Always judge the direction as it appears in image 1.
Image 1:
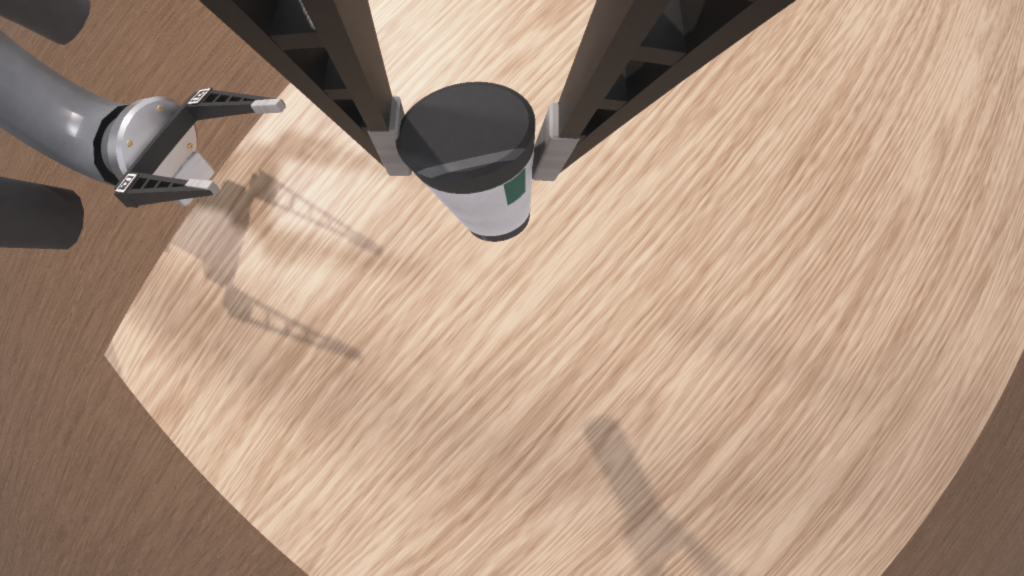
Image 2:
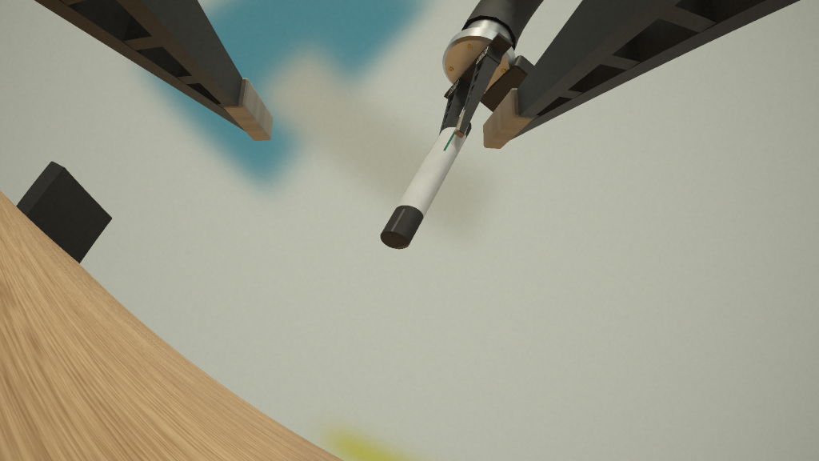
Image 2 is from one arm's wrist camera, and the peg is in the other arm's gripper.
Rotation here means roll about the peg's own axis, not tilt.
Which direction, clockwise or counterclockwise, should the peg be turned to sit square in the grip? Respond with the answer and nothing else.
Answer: clockwise

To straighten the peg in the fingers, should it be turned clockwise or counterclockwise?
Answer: clockwise
